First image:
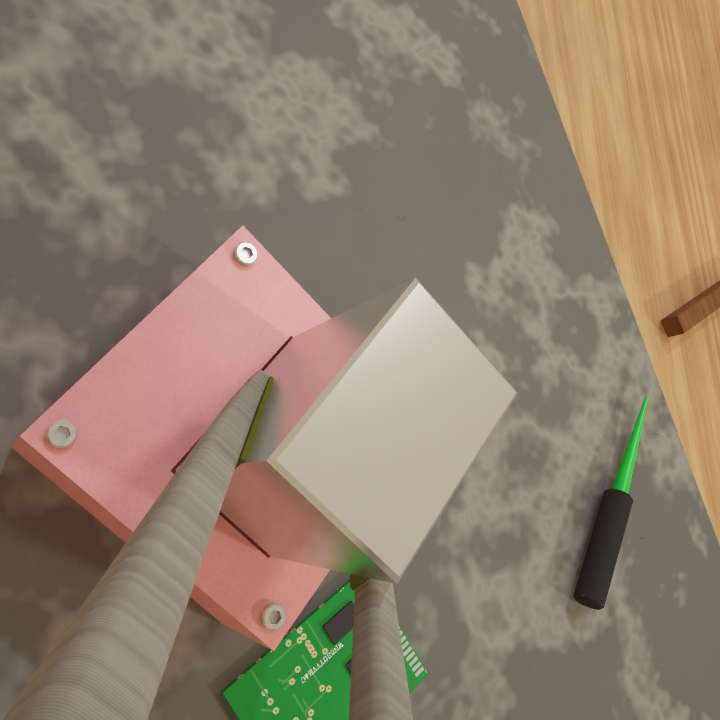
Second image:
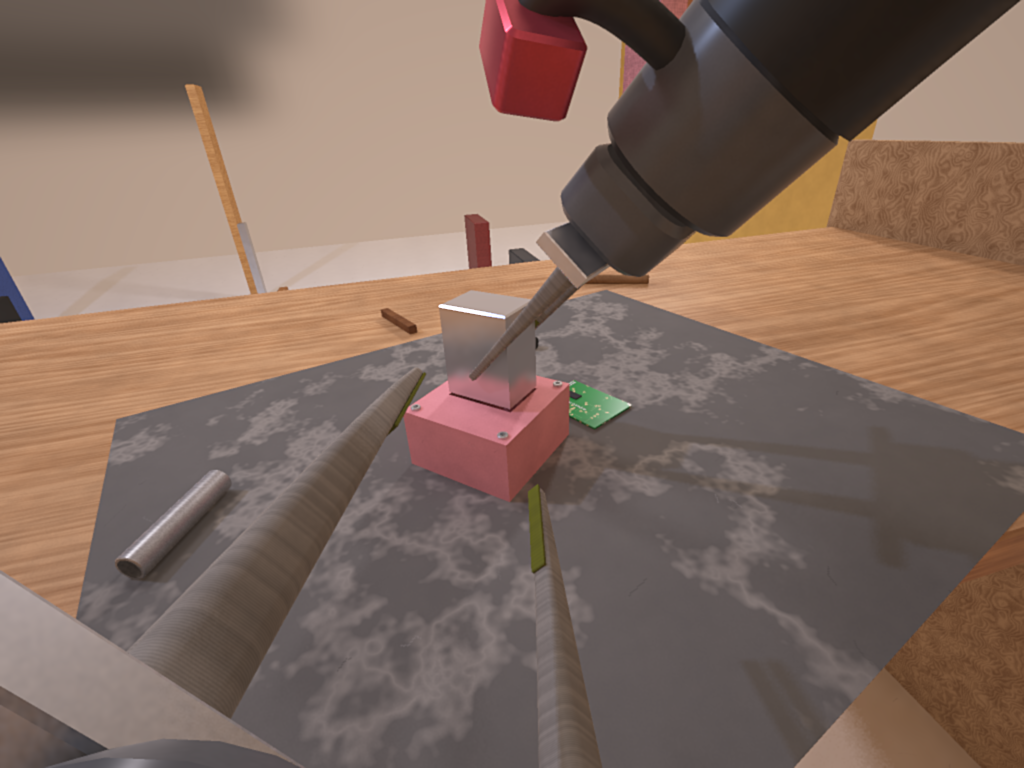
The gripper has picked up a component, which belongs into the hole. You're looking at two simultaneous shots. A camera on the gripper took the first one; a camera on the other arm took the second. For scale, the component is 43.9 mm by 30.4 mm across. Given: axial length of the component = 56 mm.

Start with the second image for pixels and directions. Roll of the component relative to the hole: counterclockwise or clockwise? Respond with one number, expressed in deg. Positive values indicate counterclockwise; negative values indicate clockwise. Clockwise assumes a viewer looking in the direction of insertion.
0
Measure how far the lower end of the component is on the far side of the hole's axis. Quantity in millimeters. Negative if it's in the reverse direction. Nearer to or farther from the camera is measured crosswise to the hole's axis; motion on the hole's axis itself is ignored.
0
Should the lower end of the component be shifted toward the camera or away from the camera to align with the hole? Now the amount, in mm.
0 mm
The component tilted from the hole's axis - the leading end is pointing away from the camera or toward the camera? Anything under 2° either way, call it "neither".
neither
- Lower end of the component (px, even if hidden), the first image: (281, 442)
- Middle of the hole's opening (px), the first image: (280, 442)
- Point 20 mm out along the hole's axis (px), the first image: (315, 437)
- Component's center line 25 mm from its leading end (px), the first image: (328, 435)
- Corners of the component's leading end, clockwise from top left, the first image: (293, 342), (368, 419), (269, 550), (179, 470)
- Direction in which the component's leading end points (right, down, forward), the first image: [-0.49, 0.17, 0.85]
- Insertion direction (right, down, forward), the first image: [-0.49, 0.17, 0.85]
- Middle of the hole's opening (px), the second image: (493, 391)
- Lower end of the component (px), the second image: (493, 390)
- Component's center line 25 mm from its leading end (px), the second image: (490, 352)
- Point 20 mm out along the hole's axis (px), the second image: (490, 362)
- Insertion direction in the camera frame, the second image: [0.05, 0.88, 0.48]
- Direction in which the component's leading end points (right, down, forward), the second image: [0.05, 0.88, 0.48]
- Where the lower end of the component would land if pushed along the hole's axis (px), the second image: (493, 391)
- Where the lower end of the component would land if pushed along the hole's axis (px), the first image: (280, 442)
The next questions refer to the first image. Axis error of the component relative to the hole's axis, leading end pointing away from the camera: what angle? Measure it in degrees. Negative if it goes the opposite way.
0
